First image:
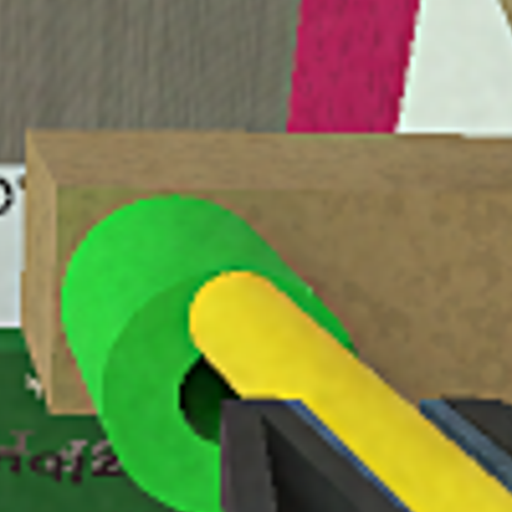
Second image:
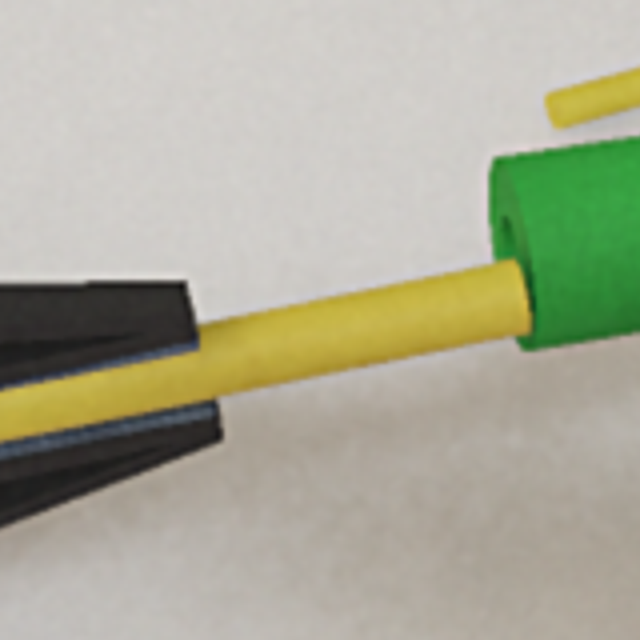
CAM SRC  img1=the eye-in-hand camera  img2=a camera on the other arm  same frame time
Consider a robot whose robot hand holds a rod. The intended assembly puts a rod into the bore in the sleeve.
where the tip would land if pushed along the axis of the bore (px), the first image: (236, 317)
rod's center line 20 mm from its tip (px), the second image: (283, 345)
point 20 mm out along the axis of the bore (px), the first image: (289, 485)
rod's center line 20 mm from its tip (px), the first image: (324, 404)
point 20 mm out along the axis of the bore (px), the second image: (277, 291)
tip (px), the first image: (237, 319)
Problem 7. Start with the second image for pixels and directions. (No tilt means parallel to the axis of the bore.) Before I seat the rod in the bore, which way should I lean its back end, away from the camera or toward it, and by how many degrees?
Toward the camera, by 4 degrees.
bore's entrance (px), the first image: (231, 396)
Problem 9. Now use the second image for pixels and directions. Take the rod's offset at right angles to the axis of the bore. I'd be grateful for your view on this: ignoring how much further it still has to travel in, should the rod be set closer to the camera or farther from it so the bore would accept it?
farther
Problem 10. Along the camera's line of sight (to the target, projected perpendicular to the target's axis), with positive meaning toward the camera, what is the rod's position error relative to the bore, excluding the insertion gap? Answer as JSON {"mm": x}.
{"mm": 4}
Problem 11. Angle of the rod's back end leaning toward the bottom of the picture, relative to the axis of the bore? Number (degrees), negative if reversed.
+3
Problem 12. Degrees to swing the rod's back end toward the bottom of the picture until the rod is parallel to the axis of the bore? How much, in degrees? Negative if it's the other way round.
-3
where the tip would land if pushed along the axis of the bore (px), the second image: (525, 295)
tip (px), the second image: (521, 296)
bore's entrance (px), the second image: (510, 254)
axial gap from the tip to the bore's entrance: 0 mm
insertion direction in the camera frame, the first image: [0.08, -0.16, 0.98]
